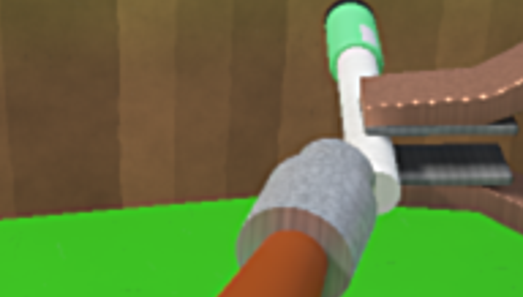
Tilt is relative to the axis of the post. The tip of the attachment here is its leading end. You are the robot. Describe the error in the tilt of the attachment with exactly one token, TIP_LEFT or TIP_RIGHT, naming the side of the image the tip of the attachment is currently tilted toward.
TIP_RIGHT

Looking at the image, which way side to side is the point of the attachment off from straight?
Right

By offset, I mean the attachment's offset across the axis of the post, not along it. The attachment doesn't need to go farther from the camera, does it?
Yes, it does.

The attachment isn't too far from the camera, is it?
No, it isn't.

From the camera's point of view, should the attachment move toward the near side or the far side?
Toward the far side.

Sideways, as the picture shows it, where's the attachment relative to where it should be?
Too far left

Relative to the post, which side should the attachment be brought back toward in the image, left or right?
Right

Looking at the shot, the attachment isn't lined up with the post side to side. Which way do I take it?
Right
